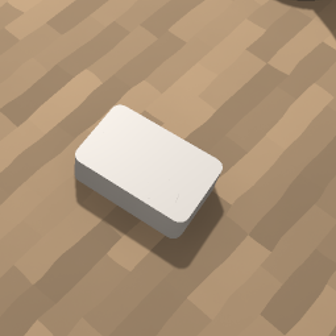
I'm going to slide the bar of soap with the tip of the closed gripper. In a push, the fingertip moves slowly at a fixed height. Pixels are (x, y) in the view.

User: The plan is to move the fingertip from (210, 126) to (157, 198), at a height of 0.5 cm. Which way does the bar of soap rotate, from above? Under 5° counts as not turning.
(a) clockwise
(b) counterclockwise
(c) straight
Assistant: a
